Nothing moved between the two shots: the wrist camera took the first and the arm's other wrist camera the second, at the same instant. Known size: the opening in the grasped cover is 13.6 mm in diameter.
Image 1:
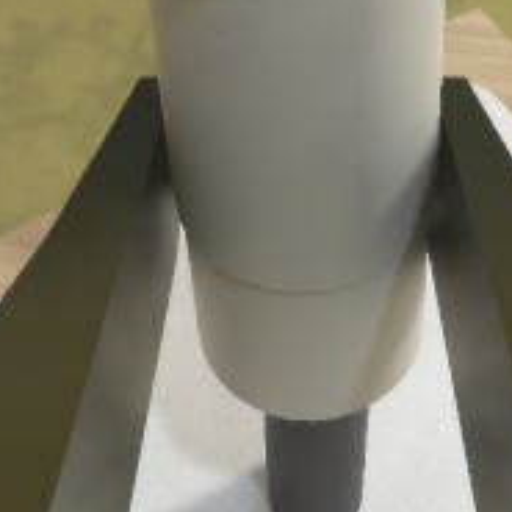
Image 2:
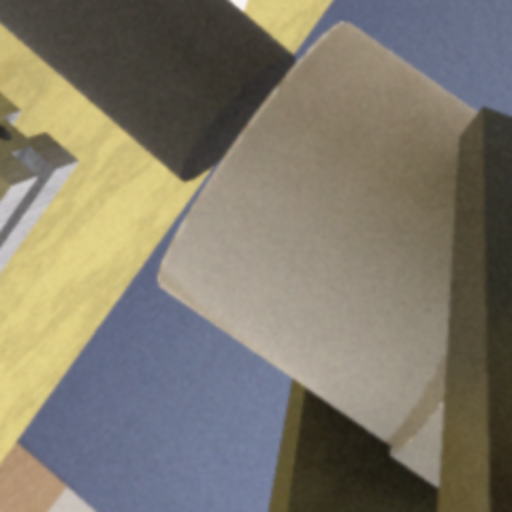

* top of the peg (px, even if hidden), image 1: [317, 307]
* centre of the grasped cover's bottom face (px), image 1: [311, 314]
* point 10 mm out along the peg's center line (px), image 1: [318, 257]
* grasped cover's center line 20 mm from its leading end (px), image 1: [305, 184]
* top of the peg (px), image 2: [239, 118]
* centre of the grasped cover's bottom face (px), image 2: [253, 152]
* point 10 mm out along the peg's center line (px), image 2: [340, 205]
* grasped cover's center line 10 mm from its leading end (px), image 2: [366, 230]
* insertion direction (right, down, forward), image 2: [-0.76, -0.65, 0.04]
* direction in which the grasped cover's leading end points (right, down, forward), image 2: [-0.82, -0.57, -0.03]
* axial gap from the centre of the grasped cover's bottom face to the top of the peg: 0.3 cm
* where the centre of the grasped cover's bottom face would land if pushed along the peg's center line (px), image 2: [224, 126]
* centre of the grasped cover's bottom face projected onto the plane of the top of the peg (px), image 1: [310, 328]
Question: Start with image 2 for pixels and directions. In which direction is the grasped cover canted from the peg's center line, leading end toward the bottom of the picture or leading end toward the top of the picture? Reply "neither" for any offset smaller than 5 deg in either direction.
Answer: down
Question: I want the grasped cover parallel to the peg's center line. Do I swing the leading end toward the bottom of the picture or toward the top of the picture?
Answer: up
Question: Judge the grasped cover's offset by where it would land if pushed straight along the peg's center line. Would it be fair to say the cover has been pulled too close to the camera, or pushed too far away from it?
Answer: pulled
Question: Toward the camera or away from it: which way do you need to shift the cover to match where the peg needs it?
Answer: Away
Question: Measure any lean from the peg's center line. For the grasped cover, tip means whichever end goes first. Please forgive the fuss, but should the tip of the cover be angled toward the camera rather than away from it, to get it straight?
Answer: No
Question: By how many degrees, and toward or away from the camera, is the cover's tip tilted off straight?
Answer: 4 degrees, toward the camera.
